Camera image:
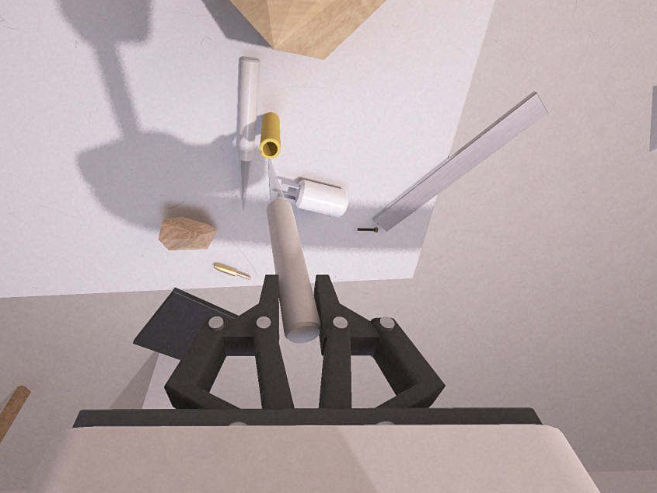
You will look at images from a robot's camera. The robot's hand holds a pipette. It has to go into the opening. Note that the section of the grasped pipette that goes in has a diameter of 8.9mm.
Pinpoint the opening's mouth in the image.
(270, 149)
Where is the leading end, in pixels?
(269, 159)
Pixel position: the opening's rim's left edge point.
(262, 148)
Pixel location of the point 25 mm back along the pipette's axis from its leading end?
(273, 181)
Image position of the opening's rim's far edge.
(269, 156)
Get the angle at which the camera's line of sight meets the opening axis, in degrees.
22
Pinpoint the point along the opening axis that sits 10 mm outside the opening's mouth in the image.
(269, 155)
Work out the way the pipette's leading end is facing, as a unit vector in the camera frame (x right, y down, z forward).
[-0.12, -0.69, 0.71]
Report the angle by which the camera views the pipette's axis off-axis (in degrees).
28
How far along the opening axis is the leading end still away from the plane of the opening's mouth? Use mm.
17.2 mm
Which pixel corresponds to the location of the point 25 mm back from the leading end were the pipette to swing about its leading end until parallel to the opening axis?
(268, 178)
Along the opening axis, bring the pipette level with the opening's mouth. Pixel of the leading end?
(269, 148)
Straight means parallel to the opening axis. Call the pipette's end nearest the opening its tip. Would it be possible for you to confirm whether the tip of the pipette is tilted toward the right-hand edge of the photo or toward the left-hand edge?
It is tilted toward the left-hand edge.
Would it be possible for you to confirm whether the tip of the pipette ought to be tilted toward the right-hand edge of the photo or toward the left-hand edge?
It ought to be tilted toward the right-hand edge.
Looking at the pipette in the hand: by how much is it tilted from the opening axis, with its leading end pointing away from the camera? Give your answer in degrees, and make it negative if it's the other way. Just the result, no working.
-4
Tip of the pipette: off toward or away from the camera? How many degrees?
Toward, 4°
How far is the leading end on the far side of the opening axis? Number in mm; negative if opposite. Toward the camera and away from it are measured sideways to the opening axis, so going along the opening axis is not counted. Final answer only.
-0.2
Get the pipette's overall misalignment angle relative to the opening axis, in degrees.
7
